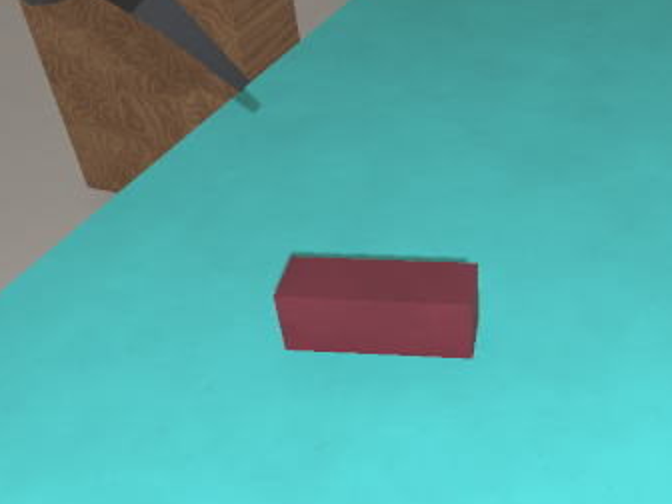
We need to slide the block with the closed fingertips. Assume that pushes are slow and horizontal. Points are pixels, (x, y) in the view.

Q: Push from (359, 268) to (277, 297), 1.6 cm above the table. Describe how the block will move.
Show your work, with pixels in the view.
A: In the view, it goes mostly left.
The center of mass is at (380, 307).
The push's line passes above the center of mass.
Pushing left, above the center of mass, turns it counterclockwise.
Answer: It slides, and turns counterclockwise by about 15° (seen from above).
